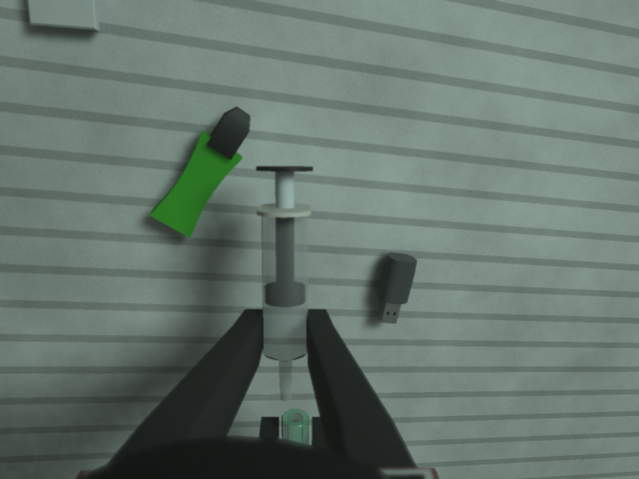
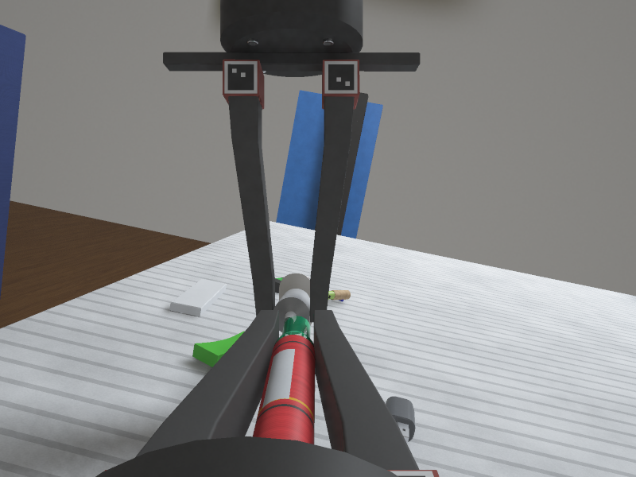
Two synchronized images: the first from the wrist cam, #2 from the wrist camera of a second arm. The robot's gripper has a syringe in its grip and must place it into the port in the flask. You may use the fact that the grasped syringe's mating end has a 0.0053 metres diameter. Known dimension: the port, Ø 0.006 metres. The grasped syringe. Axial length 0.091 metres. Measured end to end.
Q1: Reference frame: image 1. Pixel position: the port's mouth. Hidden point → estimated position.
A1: [295, 417]
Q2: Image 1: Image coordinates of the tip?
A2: [285, 398]
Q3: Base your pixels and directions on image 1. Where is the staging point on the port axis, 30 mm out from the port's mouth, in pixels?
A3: [295, 352]
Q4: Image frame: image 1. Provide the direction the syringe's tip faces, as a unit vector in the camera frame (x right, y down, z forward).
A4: [-0.01, 0.99, 0.17]
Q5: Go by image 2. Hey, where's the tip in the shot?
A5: [288, 322]
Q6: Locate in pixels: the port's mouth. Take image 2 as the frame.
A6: [297, 328]
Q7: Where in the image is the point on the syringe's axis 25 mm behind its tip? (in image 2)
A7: [291, 314]
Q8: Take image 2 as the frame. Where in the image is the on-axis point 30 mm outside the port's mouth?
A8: [299, 306]
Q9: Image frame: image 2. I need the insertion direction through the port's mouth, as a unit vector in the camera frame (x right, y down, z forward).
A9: [0.00, 0.16, -0.99]
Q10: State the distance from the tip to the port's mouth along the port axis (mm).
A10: 8.6
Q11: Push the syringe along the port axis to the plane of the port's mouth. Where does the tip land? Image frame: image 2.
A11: [287, 329]
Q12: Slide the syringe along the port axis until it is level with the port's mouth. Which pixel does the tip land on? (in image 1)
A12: [285, 416]
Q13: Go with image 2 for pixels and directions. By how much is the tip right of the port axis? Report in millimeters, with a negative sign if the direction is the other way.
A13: -3.7
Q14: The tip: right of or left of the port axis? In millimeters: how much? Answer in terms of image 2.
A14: 3.7 mm left
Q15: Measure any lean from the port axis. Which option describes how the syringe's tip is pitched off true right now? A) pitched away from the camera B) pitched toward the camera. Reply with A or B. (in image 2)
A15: B
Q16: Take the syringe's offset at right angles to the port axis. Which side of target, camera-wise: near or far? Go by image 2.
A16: Far.
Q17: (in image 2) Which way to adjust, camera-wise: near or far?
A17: Near.
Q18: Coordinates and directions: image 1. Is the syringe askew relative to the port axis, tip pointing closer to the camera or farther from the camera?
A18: Closer
